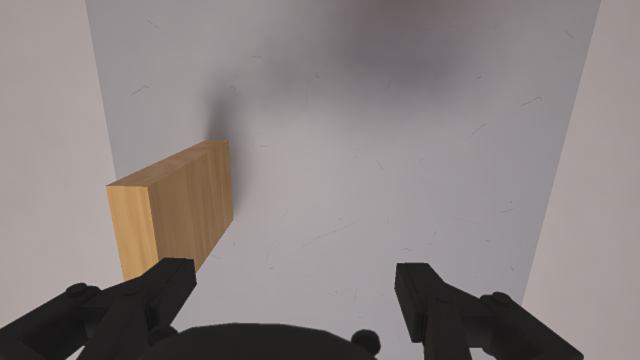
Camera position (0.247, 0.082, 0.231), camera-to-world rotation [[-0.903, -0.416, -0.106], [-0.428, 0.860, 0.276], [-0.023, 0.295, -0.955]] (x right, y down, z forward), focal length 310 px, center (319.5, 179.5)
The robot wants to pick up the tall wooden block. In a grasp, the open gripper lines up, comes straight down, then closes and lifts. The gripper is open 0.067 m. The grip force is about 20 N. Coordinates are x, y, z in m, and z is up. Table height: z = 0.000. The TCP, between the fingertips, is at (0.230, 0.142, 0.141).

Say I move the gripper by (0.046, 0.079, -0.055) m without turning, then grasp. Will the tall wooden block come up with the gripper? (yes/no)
no

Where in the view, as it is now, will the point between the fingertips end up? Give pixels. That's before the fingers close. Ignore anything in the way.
(173, 294)

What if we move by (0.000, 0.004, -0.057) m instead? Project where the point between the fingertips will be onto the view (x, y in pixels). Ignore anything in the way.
(302, 214)

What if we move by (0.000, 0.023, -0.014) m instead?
(275, 297)

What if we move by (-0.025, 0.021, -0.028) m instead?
(332, 294)

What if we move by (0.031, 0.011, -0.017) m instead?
(214, 238)
